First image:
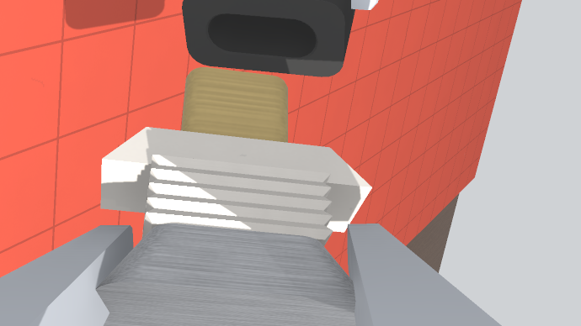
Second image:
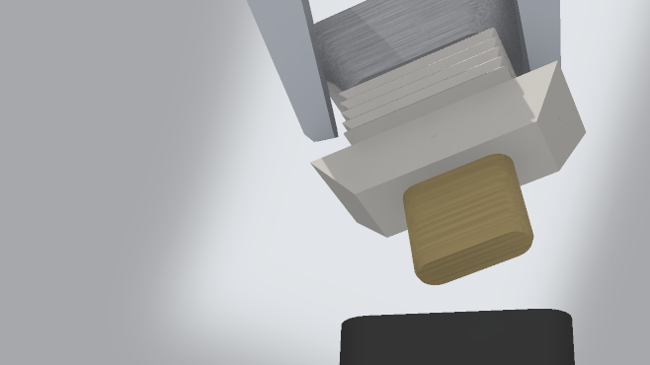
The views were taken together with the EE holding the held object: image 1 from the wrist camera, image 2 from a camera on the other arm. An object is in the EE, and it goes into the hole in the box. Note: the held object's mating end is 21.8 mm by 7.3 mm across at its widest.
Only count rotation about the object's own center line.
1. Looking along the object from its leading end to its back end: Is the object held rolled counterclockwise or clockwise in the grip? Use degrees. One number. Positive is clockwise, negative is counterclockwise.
-14

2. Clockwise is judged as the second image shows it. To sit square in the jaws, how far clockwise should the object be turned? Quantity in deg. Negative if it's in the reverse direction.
14
